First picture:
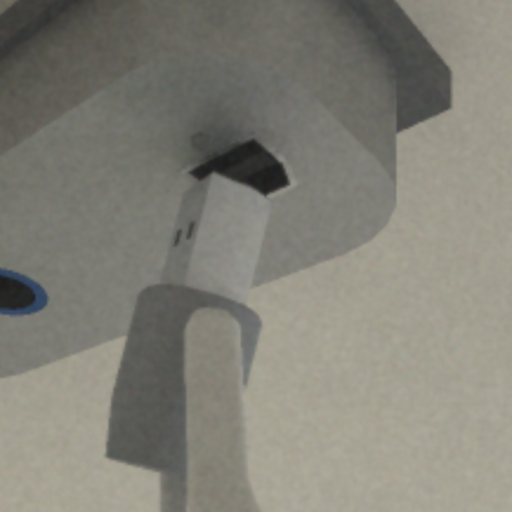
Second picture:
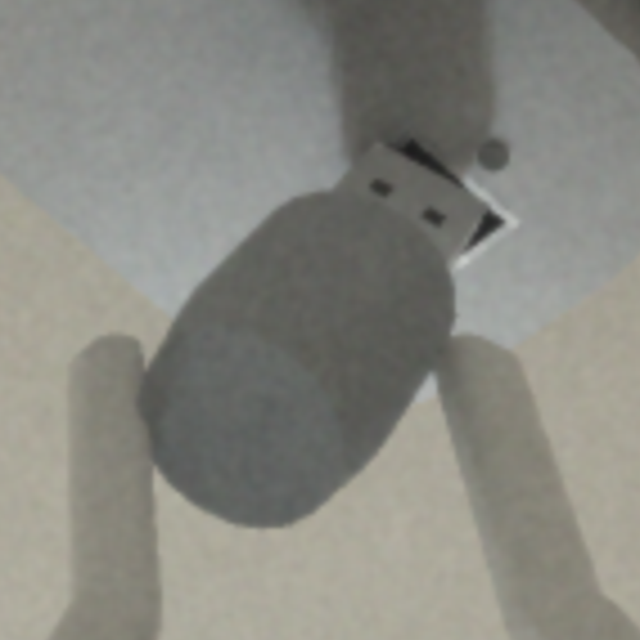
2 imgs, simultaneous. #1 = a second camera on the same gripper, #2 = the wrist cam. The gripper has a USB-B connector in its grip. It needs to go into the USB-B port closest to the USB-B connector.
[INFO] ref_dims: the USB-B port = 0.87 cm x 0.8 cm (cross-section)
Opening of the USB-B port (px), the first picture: (244, 175)
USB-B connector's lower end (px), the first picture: (229, 193)
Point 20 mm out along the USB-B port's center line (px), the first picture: (230, 347)
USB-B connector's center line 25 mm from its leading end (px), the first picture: (170, 427)
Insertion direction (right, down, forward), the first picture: [0.10, -0.93, 0.36]
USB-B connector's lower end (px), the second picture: (410, 215)
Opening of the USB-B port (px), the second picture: (414, 215)
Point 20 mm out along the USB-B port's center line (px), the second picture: (414, 404)
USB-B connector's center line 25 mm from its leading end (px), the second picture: (269, 389)
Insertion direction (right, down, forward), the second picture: [0.19, -0.47, 0.86]
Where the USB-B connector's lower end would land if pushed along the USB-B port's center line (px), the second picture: (410, 198)
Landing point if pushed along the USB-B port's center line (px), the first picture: (231, 176)

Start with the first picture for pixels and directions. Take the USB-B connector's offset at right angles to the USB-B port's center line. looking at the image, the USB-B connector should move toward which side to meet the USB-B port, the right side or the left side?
the right side

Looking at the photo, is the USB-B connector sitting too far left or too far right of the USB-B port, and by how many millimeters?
Too far left, 1.3 mm

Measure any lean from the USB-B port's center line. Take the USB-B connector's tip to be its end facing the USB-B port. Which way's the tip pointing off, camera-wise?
Toward the camera.

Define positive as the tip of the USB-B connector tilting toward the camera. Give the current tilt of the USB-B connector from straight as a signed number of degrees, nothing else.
16

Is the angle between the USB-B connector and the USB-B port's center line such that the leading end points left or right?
Right

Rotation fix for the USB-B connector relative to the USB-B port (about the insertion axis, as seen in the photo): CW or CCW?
CW

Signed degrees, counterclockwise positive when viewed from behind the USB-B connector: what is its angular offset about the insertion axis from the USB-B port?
+23

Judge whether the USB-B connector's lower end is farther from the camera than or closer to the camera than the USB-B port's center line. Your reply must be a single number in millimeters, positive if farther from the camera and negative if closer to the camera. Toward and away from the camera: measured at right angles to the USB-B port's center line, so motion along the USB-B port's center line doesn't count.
+0.2

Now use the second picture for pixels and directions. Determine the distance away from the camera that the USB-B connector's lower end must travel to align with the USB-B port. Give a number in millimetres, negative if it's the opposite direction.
+1.3

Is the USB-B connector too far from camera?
No

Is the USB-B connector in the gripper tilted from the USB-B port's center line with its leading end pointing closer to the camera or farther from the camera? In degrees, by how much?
Farther, 9°

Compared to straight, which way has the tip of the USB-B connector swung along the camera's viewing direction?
Away from the camera
